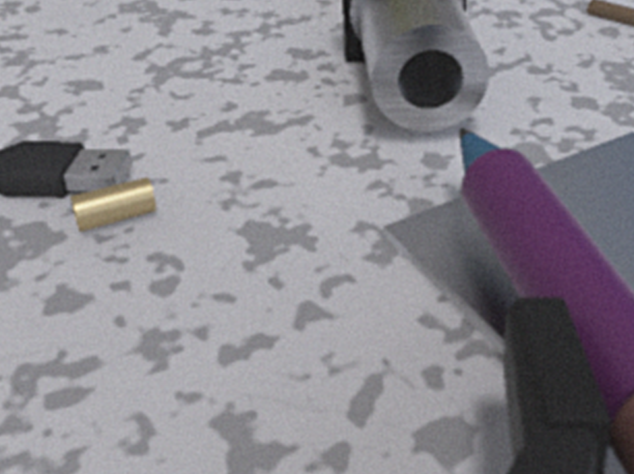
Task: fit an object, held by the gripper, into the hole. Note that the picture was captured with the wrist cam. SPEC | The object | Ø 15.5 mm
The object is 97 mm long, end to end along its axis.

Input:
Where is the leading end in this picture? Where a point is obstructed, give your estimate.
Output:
[461, 130]
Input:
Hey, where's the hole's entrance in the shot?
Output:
[430, 79]
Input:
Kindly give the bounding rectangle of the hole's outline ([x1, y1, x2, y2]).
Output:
[398, 49, 463, 108]
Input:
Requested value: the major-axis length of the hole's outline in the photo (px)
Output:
67
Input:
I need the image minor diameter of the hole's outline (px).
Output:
58
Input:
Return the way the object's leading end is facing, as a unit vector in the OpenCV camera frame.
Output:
[-0.23, -0.43, 0.87]
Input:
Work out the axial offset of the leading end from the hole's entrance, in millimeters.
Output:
24.4
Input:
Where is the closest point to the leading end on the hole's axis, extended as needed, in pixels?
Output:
[447, 129]
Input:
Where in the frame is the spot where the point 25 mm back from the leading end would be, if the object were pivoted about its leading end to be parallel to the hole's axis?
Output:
[485, 194]
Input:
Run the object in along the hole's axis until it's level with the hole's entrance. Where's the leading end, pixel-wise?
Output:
[443, 81]
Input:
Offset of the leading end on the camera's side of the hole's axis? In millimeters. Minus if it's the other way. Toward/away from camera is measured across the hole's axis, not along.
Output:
-1.6
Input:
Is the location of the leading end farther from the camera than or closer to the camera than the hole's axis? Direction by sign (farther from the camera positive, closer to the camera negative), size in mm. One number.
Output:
+1.6
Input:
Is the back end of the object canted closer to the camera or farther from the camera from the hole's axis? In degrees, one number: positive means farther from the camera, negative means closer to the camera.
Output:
-1
